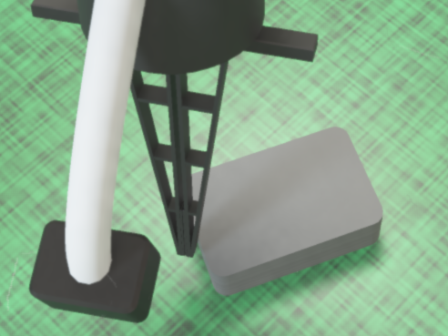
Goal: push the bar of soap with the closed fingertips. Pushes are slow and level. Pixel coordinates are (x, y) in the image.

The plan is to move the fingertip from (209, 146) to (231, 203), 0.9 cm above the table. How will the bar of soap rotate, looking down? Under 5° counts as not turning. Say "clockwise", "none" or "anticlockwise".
anticlockwise
